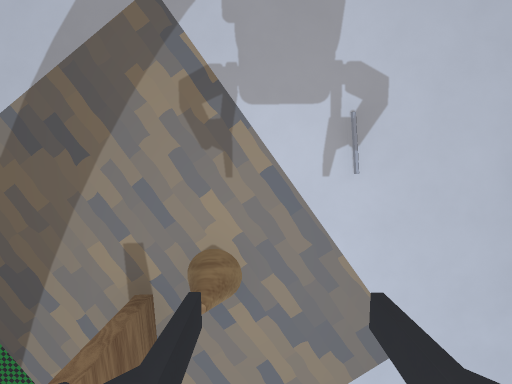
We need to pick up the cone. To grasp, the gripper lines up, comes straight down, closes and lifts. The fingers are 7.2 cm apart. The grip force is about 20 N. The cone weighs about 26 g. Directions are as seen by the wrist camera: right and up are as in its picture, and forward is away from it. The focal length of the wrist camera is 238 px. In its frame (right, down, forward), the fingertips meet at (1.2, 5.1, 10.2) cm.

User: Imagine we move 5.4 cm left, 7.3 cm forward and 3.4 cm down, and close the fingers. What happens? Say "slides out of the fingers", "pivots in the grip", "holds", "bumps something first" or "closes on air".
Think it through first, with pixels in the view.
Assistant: Open fingertips: (151, 306) and (248, 306)
Their height above the table: 4.7 cm
Way in: clear.
The fingers overlap it by 0.6 cm from their tips.
Width at the pads: 1.2 cm
Once gripped, the pads press on it about 20° from head-on.
Weight: about 26 g
Center of mass: (211, 283), 0.0 cm horizontally from the middle of where it's gripped
The pads can hold that.
Answer: holds
